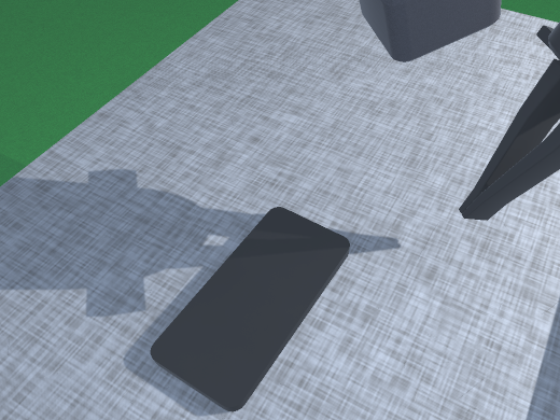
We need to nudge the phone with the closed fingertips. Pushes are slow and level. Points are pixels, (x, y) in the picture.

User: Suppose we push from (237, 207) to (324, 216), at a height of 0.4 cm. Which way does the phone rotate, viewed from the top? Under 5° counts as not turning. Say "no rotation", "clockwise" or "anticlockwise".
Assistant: clockwise
